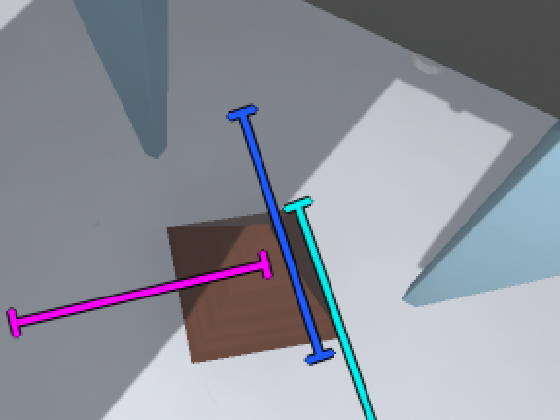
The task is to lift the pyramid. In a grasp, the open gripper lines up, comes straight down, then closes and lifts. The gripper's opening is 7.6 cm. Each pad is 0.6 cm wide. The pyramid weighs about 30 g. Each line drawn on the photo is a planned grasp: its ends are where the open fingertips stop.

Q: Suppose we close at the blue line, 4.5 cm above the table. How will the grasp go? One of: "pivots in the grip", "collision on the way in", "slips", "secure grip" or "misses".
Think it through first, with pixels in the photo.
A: Open fingertips: (242, 112) and (320, 356)
Way in: clear.
Between the pads: nothing. They close 0.7 cm short of it.
Answer: misses
